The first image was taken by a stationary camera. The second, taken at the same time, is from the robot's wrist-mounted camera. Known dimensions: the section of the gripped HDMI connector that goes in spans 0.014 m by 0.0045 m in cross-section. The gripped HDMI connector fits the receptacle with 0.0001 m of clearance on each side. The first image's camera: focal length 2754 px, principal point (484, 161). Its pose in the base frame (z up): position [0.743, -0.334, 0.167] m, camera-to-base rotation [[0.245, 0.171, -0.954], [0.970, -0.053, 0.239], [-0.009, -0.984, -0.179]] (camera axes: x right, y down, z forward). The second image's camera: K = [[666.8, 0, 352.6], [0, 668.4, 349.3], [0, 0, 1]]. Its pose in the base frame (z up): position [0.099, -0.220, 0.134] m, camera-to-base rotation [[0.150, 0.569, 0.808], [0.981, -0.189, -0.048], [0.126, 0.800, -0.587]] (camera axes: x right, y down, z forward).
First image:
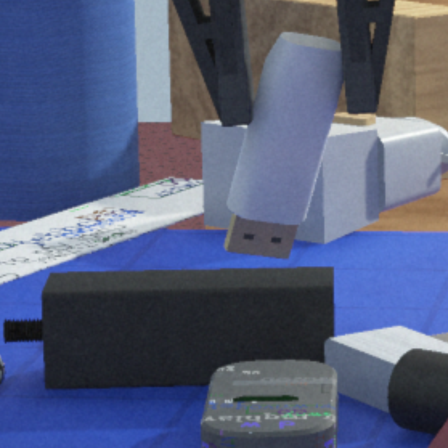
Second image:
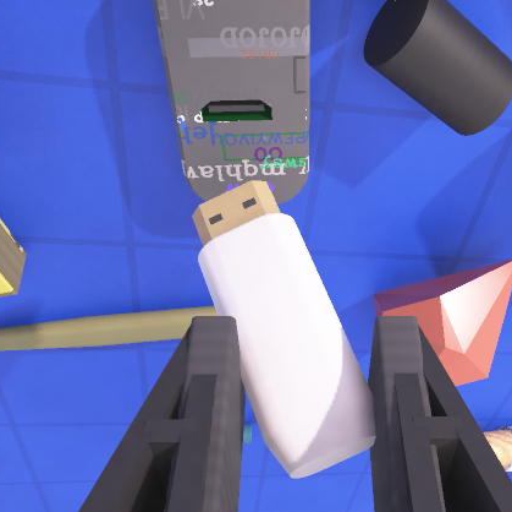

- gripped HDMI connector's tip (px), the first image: (255, 251)
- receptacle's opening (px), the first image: (265, 398)
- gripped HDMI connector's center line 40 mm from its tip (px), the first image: (301, 80)
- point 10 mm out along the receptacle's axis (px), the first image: (264, 353)
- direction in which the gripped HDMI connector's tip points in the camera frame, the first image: [-0.27, 0.90, 0.33]
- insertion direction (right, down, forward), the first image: [0.01, 0.98, 0.18]
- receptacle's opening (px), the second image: (236, 110)
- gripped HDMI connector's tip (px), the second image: (229, 199)
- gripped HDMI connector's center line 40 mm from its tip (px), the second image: (312, 403)
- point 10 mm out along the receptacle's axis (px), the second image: (237, 141)
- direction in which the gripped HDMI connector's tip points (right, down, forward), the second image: [-0.38, -0.84, 0.38]
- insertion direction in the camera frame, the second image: [-0.13, -0.80, 0.59]
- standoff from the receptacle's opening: 31.3 mm
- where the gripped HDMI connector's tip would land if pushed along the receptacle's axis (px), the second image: (226, 93)
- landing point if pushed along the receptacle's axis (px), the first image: (258, 394)
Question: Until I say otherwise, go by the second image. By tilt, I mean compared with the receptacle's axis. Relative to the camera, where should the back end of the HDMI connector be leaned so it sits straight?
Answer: Toward the camera
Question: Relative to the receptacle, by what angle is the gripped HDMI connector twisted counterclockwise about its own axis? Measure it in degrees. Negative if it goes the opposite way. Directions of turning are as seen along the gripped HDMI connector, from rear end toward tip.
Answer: 18
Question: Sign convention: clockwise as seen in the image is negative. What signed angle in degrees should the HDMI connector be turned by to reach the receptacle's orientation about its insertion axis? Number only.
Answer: -18
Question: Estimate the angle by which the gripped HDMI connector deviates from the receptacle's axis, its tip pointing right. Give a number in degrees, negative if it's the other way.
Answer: -16
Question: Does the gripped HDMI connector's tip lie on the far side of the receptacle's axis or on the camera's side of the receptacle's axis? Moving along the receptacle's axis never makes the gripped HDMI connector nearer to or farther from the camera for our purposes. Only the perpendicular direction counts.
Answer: camera's side
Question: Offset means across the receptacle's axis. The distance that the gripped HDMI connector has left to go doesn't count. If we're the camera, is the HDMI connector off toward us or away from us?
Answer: toward us
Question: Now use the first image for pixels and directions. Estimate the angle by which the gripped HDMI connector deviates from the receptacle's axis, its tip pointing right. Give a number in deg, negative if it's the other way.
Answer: -15
